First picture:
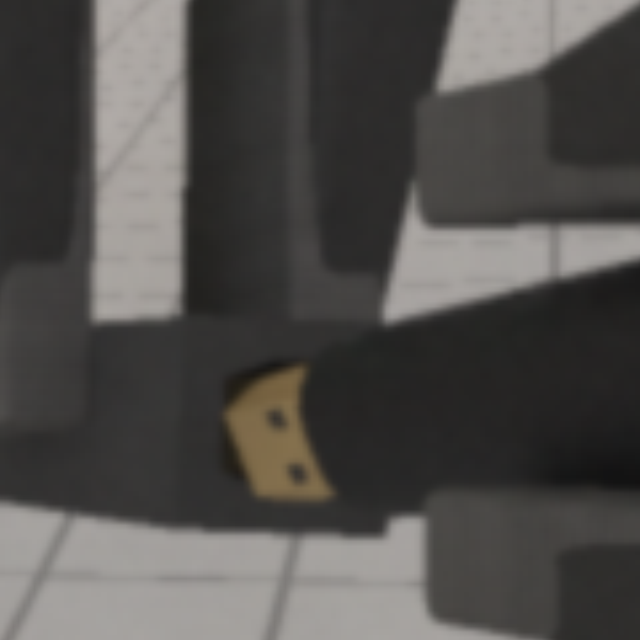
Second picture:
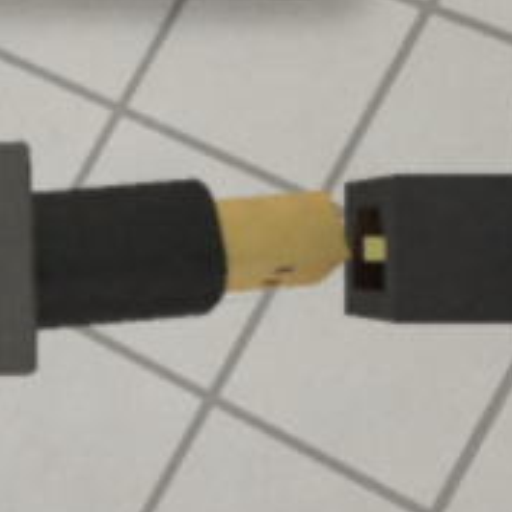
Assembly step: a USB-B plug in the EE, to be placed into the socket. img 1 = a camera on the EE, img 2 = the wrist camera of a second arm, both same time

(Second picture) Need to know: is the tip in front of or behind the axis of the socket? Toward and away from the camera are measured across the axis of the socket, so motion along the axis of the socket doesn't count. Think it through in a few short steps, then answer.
The second picture: tip at [326, 235], socket at [367, 248]
The first picture: tip at [290, 437], socket at [285, 426]
Let g be the gap along the axis, d the offset away from the second picture's camera, and s the offset downward in the second picture
s ≈ -1.3 mm
In the second picture it looks 3.7 mm out along the axis: 0.95 g + 0.32 d = 3.7
In the first picture it looks 0.6 mm across the axis (down is positive): 1.0 d = 0.6
Solving: g = 3.7 mm, d = 0.6 mm
=> Behind

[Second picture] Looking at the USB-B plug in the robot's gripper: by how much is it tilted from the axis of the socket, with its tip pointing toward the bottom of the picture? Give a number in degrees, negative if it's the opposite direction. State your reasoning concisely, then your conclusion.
Tip at [326, 235]
20 mm back along its center line: [123, 253]
If it were straight, that would be at [117, 235]
The difference has a component of 17.7 px toward the bottom of the picture
At about 10.34 px/mm, that's 17.7 / 10.34 = 1.7 mm
Its rear end leans asin(1.7 / 20) = 5° that way, so its tip points toward the top of the picture
=> -5

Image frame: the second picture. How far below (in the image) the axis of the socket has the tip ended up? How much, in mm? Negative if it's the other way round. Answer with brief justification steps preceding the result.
Tip at [326, 235], socket at [367, 248]
Gap along the axis ≈ 3.7 mm
Pushed straight in, it lands at [365, 235]
Its miss has a component of 13.0 px toward the top of the picture
Scale that way ≈ 10.39 px/mm
Offset = 13.0 / 10.39 = 1.3 mm
=> -1.3

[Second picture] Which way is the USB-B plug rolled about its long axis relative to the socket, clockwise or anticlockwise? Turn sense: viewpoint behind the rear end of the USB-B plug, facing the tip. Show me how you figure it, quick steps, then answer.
Across its tip, its midline runs from [317, 201] to [335, 271]
Matched to the socket, that would run from [323, 198] to [329, 273]
So it's rolled about 21° anticlockwise
=> Anticlockwise

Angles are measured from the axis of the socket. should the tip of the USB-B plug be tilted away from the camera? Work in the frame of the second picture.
no

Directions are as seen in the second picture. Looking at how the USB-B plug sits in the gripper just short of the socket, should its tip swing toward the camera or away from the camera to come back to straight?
Its tip should swing 7° toward the camera.

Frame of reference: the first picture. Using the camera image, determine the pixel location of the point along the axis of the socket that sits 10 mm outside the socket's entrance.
[360, 429]

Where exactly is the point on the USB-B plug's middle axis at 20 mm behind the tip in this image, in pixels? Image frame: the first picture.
[489, 401]

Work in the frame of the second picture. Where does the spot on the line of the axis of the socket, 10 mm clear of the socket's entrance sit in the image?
[261, 248]

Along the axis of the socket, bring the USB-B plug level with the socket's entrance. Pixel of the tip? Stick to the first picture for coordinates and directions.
[265, 435]
